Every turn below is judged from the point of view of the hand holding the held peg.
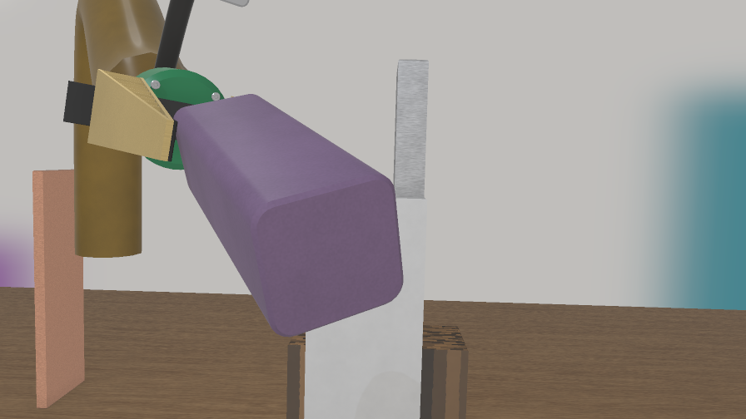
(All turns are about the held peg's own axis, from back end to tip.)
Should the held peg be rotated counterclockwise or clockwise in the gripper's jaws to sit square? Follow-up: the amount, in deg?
counterclockwise, 23°
